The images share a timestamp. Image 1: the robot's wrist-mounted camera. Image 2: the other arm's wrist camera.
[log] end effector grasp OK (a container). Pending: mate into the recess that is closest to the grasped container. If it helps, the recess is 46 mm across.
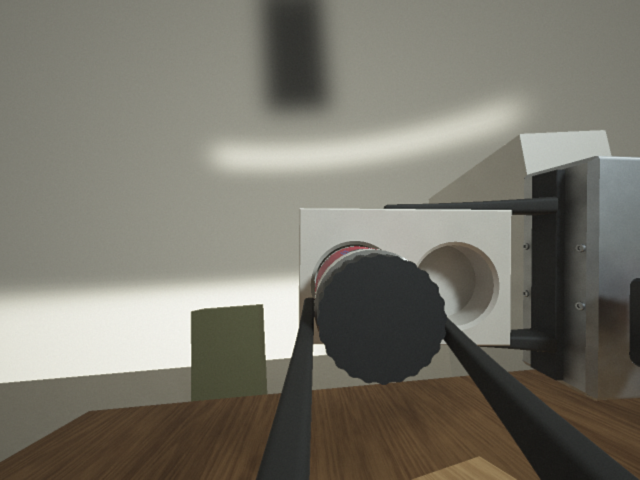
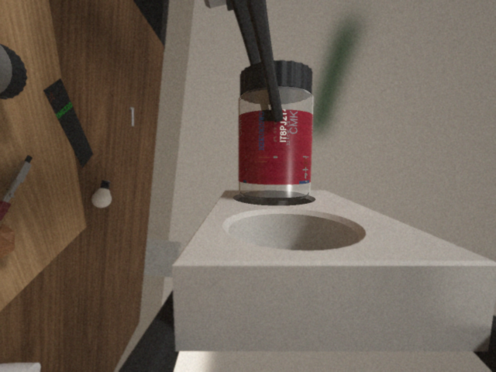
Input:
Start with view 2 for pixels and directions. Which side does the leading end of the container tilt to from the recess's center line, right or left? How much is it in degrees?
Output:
0.0 degrees
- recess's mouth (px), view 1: (355, 285)
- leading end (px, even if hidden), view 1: (354, 285)
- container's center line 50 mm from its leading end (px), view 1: (370, 305)
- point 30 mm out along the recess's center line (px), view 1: (363, 295)
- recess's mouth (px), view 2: (273, 197)
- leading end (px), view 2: (273, 194)
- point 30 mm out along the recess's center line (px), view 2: (274, 148)
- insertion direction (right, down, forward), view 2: [0.00, 0.99, 0.12]
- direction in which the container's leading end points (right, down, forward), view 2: [0.00, 0.99, 0.12]
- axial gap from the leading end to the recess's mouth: 1 mm
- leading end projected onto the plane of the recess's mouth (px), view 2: (273, 197)
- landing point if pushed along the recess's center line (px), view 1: (354, 284)
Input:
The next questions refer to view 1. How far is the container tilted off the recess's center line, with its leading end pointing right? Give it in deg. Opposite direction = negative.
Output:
0.0
